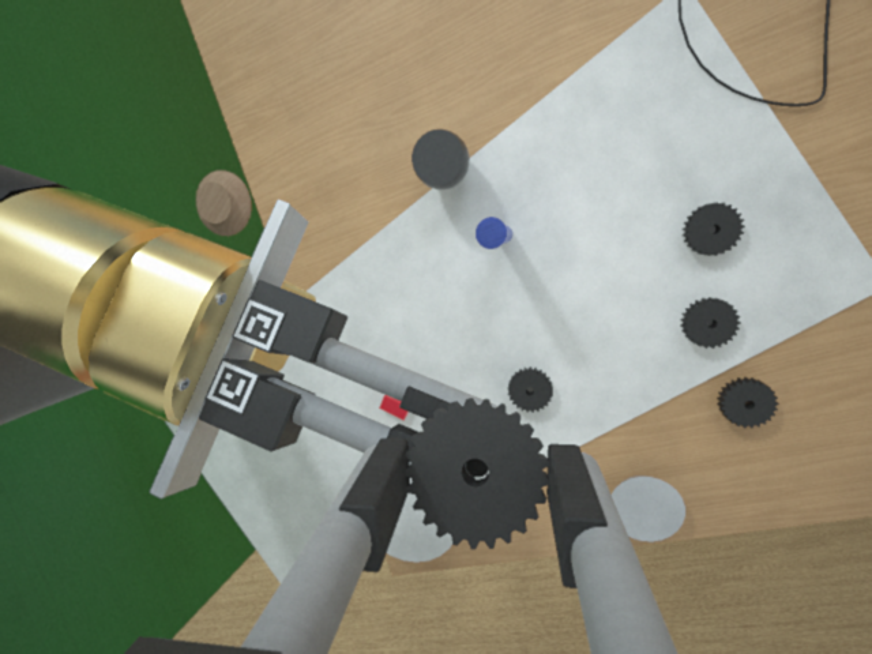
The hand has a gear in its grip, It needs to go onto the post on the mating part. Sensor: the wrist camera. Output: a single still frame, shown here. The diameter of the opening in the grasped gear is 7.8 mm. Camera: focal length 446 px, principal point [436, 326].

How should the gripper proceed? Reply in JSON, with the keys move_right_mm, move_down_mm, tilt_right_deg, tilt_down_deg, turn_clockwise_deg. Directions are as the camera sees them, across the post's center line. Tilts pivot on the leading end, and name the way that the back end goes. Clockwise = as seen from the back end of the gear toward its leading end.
{"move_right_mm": 0.0, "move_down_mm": 0.2, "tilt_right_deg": 0, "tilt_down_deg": 0, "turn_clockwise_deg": 0}
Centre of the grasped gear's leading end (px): [477, 465]
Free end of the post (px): [477, 465]
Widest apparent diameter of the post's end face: 22 px
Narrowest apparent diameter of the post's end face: 21 px
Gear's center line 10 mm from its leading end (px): [475, 471]
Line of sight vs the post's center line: 10.0 degrees
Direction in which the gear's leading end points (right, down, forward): [0.15, 0.13, 0.98]
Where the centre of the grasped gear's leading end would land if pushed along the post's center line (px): [477, 465]
